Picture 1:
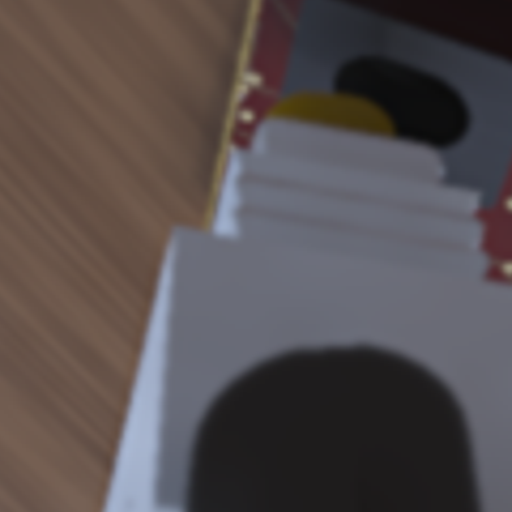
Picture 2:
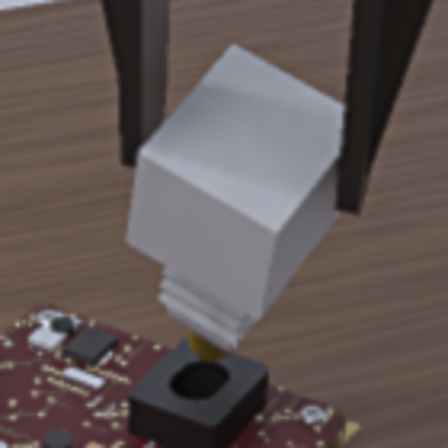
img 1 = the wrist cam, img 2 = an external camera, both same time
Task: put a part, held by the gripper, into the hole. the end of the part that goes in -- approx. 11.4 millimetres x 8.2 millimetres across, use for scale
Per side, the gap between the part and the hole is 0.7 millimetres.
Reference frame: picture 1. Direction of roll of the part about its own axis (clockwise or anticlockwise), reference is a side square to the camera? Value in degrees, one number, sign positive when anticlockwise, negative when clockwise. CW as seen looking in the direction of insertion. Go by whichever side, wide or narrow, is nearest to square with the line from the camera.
-15.2
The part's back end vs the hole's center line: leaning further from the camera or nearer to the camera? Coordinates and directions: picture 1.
nearer
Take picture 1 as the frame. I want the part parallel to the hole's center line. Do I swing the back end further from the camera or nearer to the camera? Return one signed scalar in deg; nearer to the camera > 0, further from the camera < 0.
-16.8
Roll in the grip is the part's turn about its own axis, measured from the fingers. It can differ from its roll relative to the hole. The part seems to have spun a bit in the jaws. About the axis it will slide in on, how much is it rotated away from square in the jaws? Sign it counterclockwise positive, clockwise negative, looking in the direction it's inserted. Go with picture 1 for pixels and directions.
-18.2°
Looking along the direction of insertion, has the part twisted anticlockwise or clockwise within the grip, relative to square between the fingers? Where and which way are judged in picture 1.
clockwise
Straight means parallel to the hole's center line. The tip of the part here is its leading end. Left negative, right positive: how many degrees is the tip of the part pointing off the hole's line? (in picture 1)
-15.2°
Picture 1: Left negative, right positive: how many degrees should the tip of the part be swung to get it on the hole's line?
15.2°
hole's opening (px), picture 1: (401, 103)
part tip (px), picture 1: (327, 132)
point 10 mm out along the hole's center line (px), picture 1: (367, 183)
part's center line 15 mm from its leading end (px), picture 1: (332, 240)
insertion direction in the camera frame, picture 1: [0.32, -0.54, 0.77]
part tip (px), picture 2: (215, 337)
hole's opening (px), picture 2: (199, 380)
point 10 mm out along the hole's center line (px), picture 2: (201, 333)
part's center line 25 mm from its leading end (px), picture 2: (230, 257)
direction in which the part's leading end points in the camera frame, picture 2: [-0.15, 0.71, 0.68]
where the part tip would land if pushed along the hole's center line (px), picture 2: (213, 367)
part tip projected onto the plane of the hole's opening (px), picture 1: (350, 82)
